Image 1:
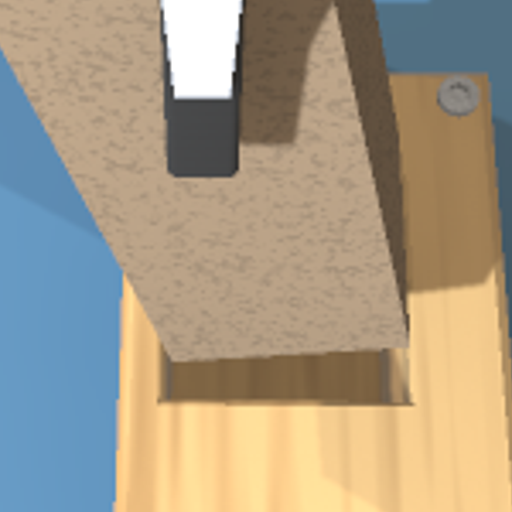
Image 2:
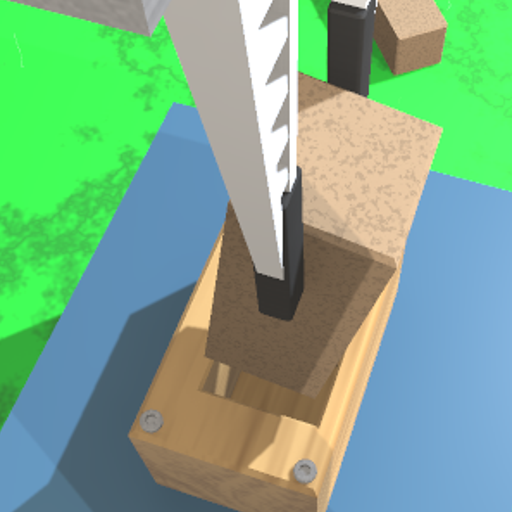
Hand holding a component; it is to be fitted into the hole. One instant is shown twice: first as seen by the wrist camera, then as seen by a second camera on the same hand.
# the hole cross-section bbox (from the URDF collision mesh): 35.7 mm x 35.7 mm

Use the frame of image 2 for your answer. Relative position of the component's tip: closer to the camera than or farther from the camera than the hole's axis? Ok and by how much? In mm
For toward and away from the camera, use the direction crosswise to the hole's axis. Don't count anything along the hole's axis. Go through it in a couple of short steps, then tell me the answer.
Image 2: tip at (278, 327), hole at (278, 353)
Image 1: tip at (289, 250), hole at (286, 284)
Let g be the gap along the axis, d the offset away from image 2's camera, and s the offset to the right in image 2
s ≈ 0.7 mm
In image 2 it looks 7.2 mm out along the axis: 0.41 g + 0.91 d = 7.2
In image 1 it looks 4.9 mm out along the axis: 0.38 g - 0.79 d - 0.47 s = 4.9
Solving: g = 15.6 mm, d = 0.9 mm
Answer: farther, 0.9 mm
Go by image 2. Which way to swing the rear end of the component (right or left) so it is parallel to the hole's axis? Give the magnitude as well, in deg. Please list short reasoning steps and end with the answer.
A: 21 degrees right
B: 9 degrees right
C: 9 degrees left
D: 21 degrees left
Tip at (278, 327)
50 mm back along its center line: (306, 253)
If it were straight, that would be at (270, 233)
The difference has a component of 33.7 px right
At about 4.32 px/mm, that's 33.7 / 4.32 = 7.8 mm
Its rear end leans asin(7.8 / 50) = 9° that way, so its tip points left
Answer: C
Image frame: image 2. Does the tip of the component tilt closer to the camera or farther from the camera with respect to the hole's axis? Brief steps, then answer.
Tip at (278, 327)
50 mm back along its center line: (306, 253)
If it were straight, that would be at (270, 233)
The difference has a component of 21.1 px closer to the camera
At about 3.7 px/mm, that's 21.1 / 3.7 = 5.7 mm
Its rear end leans asin(5.7 / 50) = 7° that way, so its tip points farther from the camera
Answer: farther
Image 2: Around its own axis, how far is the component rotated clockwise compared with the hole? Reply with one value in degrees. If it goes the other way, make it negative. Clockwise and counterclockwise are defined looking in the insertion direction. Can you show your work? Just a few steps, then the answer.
Across its tip, its midline runs from (229, 308) to (328, 346)
Matched to the hole, that would run from (229, 308) to (328, 346)
So it's rolled about 0°
Answer: 0
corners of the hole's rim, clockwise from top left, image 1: (169, 176), (400, 178), (411, 400), (164, 398)
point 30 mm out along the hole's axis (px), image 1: (296, 198)
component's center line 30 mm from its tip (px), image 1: (254, 147)
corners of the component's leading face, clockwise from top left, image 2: (247, 263), (344, 301), (311, 394), (209, 355)
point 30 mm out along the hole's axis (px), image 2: (274, 307)
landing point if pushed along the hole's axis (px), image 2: (280, 350)
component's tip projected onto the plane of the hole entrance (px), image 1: (285, 291)
